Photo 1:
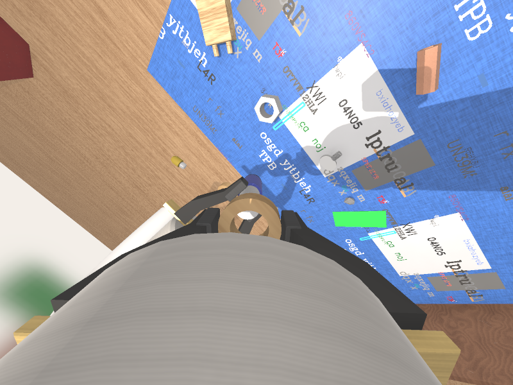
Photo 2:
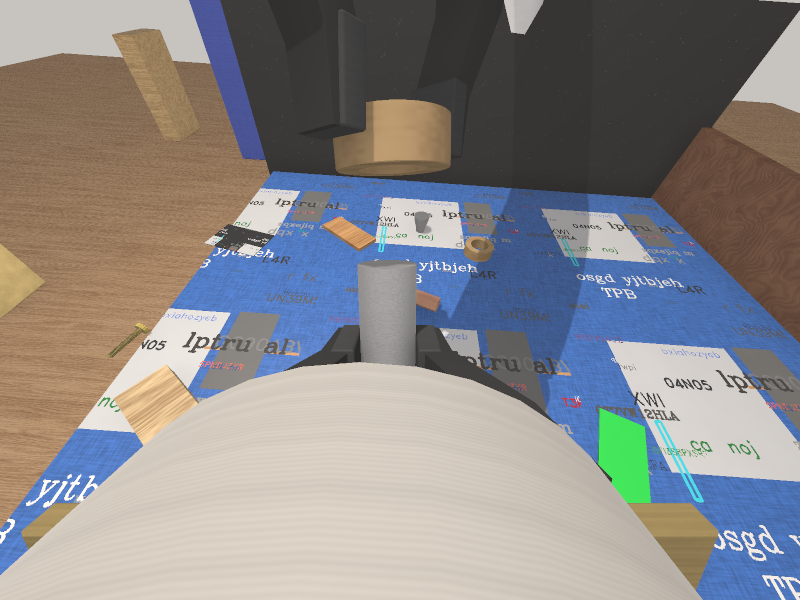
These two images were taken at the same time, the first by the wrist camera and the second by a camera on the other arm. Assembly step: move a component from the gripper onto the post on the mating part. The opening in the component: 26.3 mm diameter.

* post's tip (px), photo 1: [247, 207]
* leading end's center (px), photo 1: [251, 220]
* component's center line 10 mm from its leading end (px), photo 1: [250, 225]
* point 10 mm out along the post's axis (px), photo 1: [246, 211]
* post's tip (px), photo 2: [387, 263]
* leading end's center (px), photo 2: [393, 169]
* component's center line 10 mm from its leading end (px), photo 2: [392, 140]
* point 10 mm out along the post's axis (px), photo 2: [386, 238]
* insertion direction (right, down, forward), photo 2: [0.00, 0.96, 0.27]
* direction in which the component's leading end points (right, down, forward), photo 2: [0.04, 0.95, 0.30]
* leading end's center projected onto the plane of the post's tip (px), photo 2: [393, 262]
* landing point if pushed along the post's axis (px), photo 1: [253, 206]
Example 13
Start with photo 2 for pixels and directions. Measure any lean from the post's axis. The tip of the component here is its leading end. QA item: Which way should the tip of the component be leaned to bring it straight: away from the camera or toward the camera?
The tip should be leaned 2° toward the camera.
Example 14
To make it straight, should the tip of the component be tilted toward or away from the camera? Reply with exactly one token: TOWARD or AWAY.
TOWARD
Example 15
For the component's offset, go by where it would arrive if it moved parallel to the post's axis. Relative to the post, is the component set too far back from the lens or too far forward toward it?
Too far back from the lens, 5.0 mm.
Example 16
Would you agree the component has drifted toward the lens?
No
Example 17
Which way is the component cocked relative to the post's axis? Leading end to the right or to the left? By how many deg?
2° right
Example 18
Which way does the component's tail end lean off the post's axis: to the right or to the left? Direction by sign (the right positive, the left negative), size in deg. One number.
-2
